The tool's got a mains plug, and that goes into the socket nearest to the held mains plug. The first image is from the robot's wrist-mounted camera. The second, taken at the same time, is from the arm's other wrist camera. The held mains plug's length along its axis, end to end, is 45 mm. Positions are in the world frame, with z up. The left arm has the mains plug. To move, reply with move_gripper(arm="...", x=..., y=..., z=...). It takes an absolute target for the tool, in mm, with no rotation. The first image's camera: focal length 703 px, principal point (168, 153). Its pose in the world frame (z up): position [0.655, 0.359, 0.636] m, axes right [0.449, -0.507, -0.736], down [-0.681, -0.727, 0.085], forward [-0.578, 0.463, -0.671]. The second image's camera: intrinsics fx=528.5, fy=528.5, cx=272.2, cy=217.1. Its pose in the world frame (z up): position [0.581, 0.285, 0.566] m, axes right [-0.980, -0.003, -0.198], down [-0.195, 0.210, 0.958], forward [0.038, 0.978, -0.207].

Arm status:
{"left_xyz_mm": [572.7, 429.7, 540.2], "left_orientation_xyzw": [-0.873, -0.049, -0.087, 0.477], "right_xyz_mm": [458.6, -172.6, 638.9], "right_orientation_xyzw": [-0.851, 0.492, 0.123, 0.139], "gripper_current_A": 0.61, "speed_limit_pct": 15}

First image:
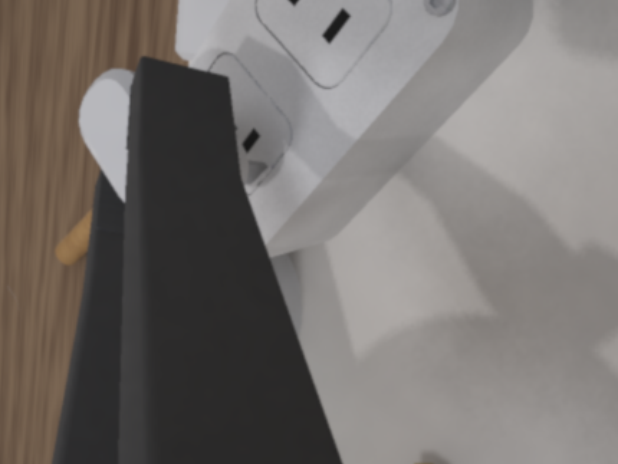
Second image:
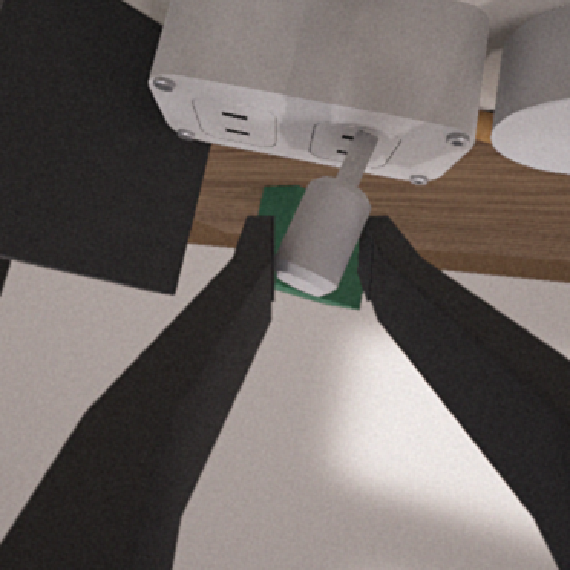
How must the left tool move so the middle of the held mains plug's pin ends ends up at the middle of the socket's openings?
move_gripper(arm="left", x=575.4, y=437.2, z=539.4)
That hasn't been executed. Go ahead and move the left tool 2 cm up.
move_gripper(arm="left", x=572.7, y=429.7, z=560.2)
